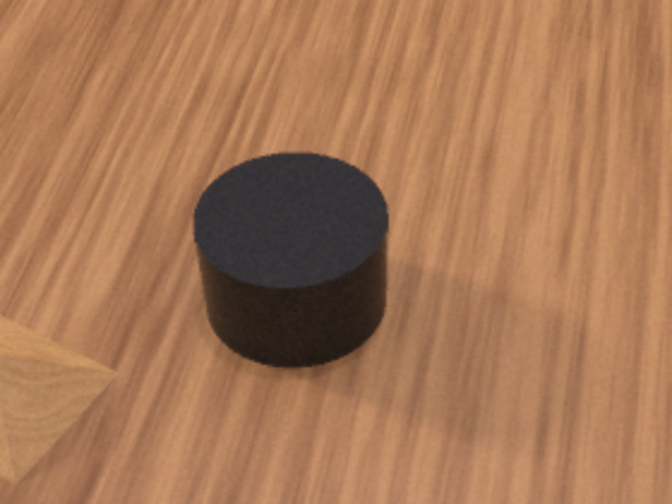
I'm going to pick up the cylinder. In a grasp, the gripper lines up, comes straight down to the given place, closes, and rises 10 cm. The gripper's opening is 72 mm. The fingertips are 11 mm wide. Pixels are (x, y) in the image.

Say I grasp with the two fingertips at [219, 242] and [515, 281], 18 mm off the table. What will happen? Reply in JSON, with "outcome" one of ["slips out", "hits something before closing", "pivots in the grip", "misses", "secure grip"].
{"outcome": "hits something before closing"}
